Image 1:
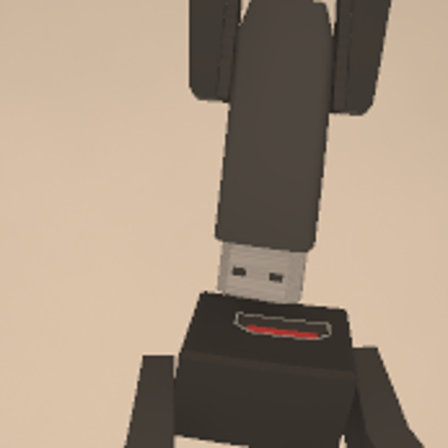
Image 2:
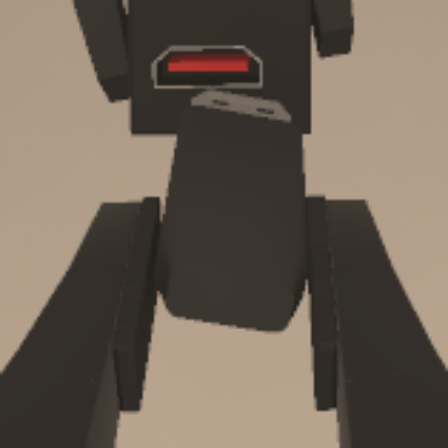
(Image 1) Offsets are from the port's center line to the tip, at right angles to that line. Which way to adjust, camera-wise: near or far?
Near.
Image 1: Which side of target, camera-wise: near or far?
Far.
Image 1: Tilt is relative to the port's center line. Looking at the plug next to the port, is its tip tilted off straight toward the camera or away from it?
Its tip is tilted off toward the camera.
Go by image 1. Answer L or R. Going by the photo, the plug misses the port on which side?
L
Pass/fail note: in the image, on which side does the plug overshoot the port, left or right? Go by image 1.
Left
